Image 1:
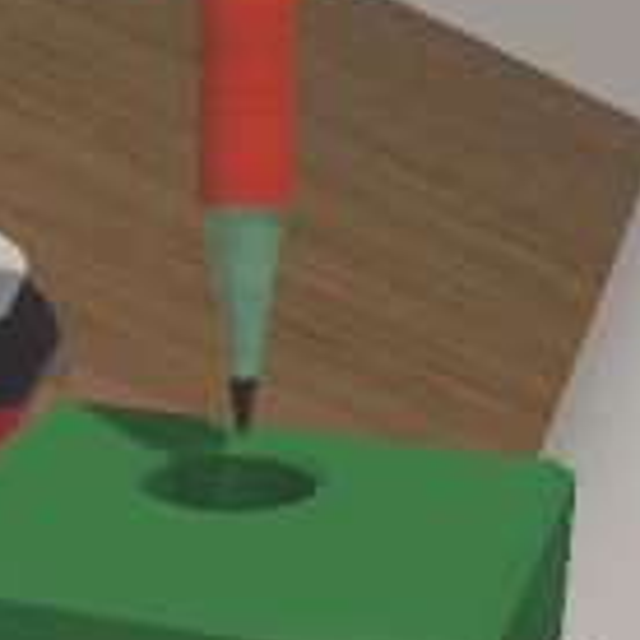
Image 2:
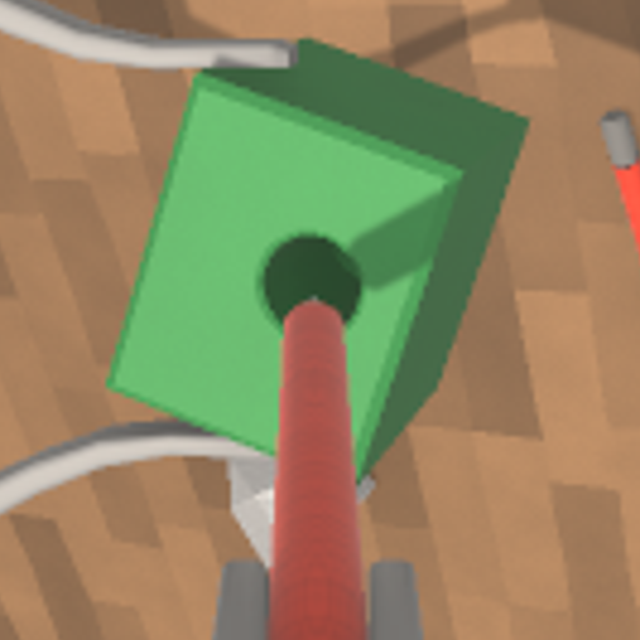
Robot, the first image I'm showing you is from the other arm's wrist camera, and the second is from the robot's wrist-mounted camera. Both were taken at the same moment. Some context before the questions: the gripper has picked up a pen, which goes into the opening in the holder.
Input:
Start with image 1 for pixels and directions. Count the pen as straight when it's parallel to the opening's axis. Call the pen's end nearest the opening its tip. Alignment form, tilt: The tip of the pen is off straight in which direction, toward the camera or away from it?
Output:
The tip is off straight by 16° toward the camera.

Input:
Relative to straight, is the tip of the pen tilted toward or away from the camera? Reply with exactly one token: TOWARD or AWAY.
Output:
TOWARD

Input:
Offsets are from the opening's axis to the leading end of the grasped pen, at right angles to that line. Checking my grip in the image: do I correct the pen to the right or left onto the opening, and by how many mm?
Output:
Left, 0.9 mm

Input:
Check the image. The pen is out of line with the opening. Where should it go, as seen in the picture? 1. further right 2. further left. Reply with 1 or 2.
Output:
2

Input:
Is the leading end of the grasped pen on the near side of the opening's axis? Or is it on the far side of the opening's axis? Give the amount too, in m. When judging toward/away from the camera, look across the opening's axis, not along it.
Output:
0.0012 m to the far side

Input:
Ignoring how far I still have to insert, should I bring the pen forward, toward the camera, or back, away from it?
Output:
I should bring it forward.
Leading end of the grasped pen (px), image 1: (242, 434)
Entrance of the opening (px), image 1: (229, 475)
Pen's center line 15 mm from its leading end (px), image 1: (243, 230)
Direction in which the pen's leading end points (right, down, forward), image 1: [0.00, 0.99, 0.11]
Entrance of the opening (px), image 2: (309, 287)
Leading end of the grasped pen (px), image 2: (313, 299)
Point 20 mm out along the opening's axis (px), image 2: (262, 323)
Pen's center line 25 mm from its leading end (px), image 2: (313, 349)
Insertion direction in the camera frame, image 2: [0.33, -0.29, 0.90]
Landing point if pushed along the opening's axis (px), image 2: (319, 294)
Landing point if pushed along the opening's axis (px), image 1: (241, 469)
